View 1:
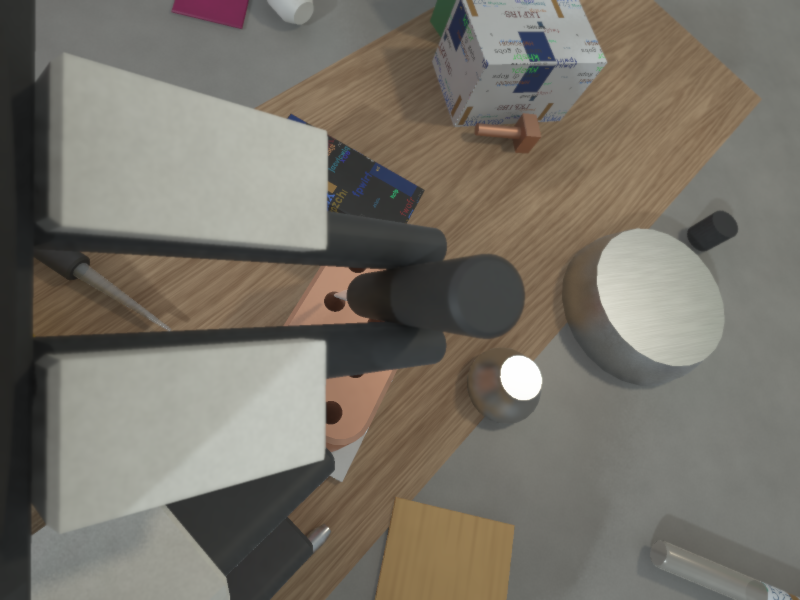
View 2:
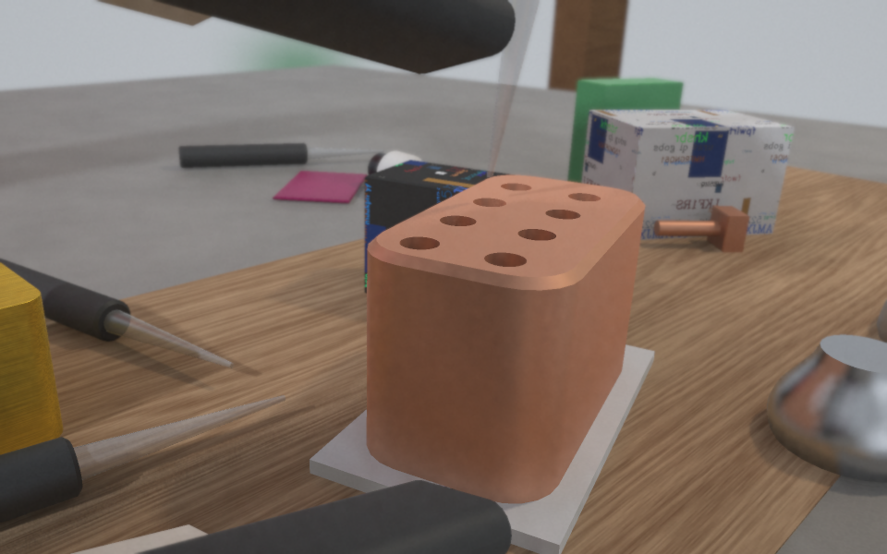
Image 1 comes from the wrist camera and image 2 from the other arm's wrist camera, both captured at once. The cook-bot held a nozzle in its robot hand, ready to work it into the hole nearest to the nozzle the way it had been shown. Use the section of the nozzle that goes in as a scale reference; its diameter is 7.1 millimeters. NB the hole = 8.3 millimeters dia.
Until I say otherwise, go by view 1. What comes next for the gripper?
Swing the nozzle's tail end 10 degrees left and 18 degrees farther from the camera, pivoting on its lower end. Then push it straight in.
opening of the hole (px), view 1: (334, 301)
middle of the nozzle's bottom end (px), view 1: (335, 295)
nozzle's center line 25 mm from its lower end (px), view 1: (350, 295)
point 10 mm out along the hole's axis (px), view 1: (338, 292)
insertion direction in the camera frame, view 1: [-0.24, 0.34, 0.91]
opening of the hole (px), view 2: (489, 202)
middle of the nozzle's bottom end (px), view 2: (489, 176)
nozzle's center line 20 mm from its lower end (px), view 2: (503, 102)
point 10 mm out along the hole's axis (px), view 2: (492, 162)
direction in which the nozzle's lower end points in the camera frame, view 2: [-0.12, 0.75, 0.65]
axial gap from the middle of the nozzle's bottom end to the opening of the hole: 6.5 mm
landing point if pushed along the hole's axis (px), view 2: (487, 202)
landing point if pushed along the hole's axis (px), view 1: (333, 301)
